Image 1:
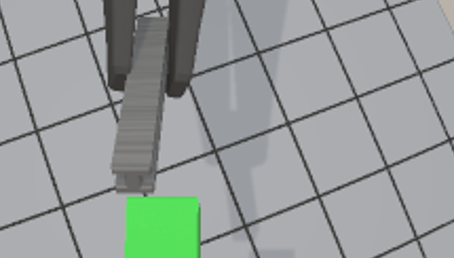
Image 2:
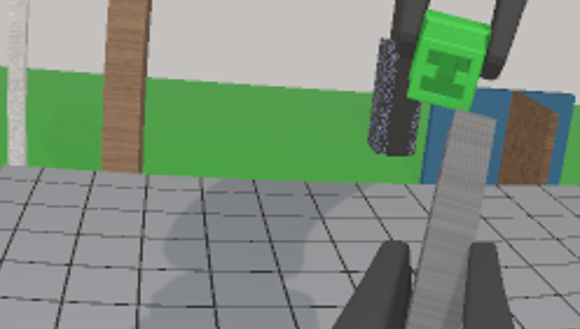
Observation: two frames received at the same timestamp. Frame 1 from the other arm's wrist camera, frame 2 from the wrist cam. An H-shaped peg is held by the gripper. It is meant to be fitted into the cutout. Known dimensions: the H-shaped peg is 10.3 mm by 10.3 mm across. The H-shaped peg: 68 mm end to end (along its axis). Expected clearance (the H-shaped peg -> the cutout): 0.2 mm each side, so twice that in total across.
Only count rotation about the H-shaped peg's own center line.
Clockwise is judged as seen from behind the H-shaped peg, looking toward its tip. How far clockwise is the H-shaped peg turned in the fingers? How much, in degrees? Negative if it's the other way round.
15
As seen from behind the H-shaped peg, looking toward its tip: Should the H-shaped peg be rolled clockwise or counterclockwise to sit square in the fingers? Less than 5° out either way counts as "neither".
counterclockwise
